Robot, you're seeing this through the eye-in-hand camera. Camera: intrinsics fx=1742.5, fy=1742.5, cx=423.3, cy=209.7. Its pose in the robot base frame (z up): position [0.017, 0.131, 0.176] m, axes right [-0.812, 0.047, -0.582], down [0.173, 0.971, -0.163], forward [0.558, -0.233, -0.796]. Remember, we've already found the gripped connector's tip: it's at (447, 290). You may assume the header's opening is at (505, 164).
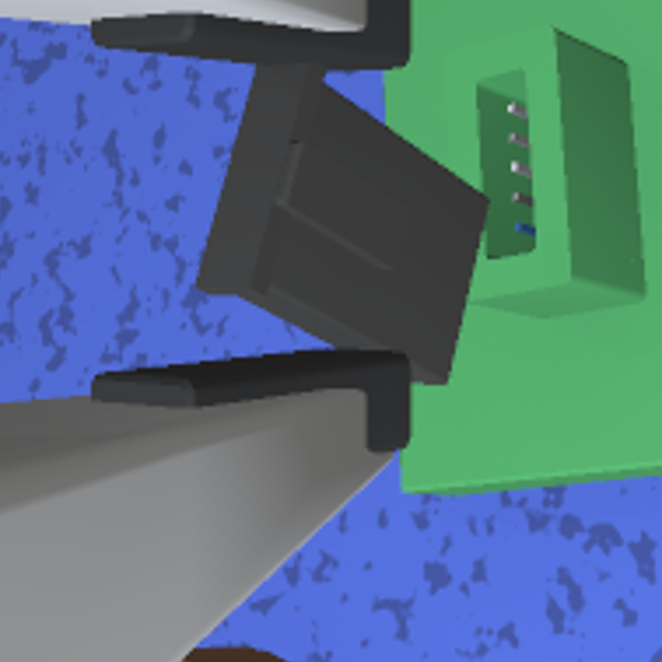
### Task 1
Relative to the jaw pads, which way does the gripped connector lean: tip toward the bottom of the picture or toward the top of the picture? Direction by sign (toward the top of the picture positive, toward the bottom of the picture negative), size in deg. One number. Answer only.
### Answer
-22

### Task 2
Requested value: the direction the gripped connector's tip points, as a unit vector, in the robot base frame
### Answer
[0.01, 0.23, -0.97]

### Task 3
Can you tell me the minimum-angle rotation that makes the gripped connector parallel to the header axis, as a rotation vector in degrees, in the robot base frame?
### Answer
[-13, 0, 0]

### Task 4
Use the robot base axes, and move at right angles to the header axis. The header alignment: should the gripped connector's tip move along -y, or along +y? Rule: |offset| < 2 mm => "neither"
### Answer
-y

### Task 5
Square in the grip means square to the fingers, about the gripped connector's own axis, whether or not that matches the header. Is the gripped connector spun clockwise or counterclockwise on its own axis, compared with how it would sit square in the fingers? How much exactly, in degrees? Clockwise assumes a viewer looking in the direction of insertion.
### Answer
1° counterclockwise

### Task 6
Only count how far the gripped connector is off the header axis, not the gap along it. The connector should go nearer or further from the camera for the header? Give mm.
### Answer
Further, 4.8 mm.

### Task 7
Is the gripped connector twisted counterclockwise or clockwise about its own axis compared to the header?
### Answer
clockwise

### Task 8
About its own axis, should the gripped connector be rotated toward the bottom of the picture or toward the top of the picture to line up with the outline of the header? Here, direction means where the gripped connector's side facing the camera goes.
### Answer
up

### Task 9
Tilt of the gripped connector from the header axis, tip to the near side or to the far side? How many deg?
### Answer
5° to the near side

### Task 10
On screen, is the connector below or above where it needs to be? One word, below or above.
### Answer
below

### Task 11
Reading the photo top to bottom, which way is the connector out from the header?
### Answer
Toward the bottom

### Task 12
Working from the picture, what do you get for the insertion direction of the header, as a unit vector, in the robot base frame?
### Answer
[0.00, 0.00, -1.00]

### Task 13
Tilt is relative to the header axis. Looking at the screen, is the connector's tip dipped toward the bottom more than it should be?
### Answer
Yes

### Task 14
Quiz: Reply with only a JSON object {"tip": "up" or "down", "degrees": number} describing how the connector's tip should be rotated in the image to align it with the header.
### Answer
{"tip": "up", "degrees": 12}

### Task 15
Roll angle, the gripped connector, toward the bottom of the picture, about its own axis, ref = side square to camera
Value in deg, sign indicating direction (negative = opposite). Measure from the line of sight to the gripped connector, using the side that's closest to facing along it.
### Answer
-24
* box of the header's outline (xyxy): [475, 67, 536, 261]
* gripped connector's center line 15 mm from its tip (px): (346, 228)
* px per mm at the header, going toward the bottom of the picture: 10.3
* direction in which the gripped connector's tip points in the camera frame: [0.57, 0.38, 0.73]

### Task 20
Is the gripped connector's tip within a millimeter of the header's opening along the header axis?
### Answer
no
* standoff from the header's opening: 10.3 mm
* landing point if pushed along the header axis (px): (508, 303)
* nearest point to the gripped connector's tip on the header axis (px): (444, 143)
